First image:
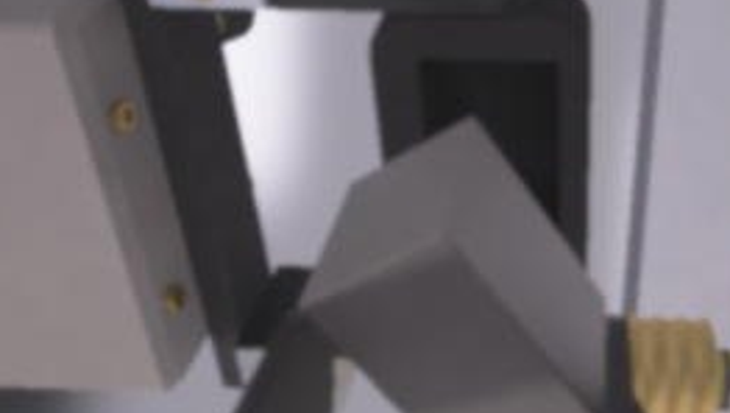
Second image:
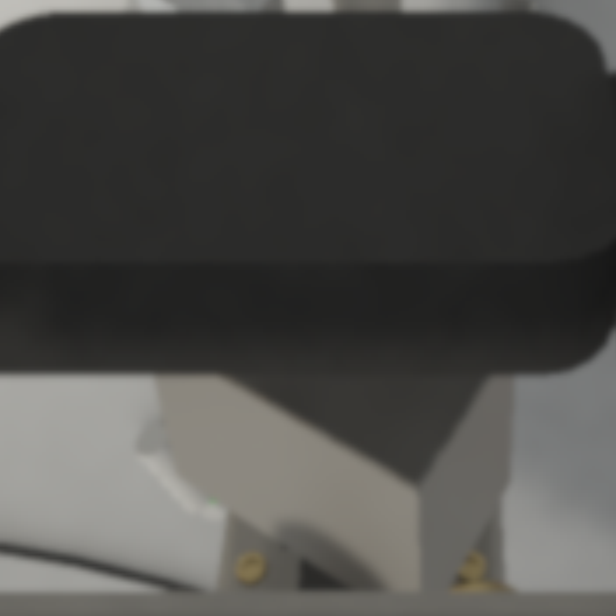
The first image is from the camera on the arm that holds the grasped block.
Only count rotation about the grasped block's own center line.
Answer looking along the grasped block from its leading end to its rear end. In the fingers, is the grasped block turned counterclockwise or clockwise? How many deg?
Clockwise, 32°
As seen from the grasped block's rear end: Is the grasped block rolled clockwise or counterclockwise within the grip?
Counterclockwise
